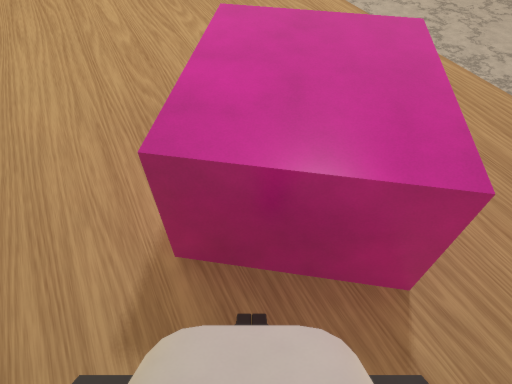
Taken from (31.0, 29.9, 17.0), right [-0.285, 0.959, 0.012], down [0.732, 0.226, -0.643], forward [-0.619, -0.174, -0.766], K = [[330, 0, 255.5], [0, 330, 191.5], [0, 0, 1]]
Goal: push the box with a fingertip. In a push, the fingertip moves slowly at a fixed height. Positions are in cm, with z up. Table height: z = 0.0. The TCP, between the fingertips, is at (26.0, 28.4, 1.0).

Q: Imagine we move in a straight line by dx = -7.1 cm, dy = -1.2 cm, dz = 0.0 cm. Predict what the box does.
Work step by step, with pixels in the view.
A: The push goes from (251, 324) to (267, 204).
In the view, it goes mostly up.
The center of mass is at (305, 131). Projected to the push's height, it's at (299, 167).
The push's line passes left of the center of mass.
Pushing up, left of the center of mass, turns it clockwise.
Answer: It slides, and turns clockwise by about 5° (seen from above).
